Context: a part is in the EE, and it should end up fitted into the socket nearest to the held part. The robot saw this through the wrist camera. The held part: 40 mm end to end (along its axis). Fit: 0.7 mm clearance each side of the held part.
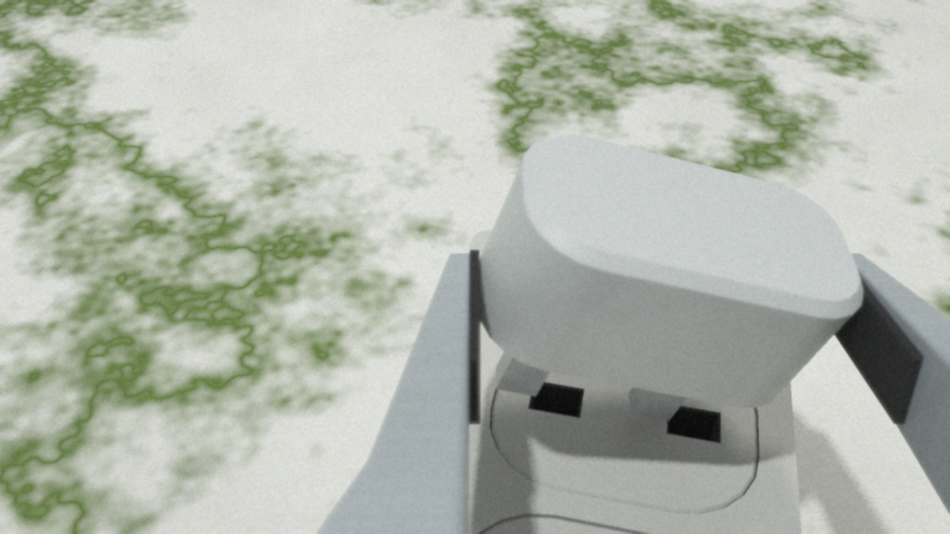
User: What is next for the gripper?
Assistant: Tilt the part's back end 15.5° left, pivoting on its lower end. Turn it 11.8° clockwise, as seen from its back end. Shift the part 7 mm right and 3 mm away from the camera. Then guide it straight in.
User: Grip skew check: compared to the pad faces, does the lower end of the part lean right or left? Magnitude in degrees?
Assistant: 16.6° left
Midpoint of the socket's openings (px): [624, 410]
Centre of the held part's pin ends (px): [581, 396]
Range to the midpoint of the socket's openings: 14.4 cm
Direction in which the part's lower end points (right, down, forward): [-0.29, 0.67, 0.69]
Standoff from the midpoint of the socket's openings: 5 mm
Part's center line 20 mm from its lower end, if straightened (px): [597, 306]
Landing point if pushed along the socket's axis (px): [578, 417]
